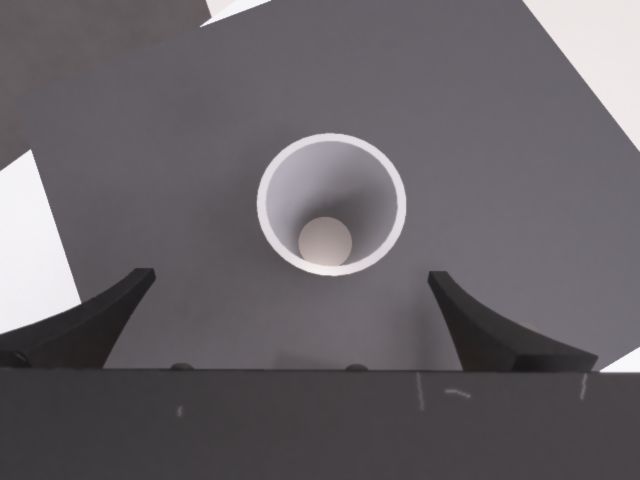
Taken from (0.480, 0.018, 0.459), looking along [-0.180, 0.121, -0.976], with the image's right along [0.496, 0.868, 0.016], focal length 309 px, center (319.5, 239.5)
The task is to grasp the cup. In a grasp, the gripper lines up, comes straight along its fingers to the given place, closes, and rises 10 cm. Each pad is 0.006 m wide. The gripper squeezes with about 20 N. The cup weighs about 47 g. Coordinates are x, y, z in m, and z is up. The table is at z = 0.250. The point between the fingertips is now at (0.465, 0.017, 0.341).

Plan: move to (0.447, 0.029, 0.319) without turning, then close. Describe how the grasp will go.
It's held firmly, and lifts cleanly.

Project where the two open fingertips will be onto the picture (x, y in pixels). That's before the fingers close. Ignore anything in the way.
(187, 232) and (411, 235)

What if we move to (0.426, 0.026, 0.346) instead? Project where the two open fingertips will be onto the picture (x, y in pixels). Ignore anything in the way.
(130, 173) and (398, 177)

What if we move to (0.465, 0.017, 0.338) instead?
(158, 273) and (426, 276)

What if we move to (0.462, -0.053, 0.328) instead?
(4, 358) and (269, 359)

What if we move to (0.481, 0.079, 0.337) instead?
(318, 233) and (572, 236)

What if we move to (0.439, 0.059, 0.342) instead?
(224, 165) and (477, 169)

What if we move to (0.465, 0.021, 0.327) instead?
(181, 272) and (424, 274)

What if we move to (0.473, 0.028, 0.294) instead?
(225, 286) and (422, 288)

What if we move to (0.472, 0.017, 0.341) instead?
(162, 289) and (438, 291)
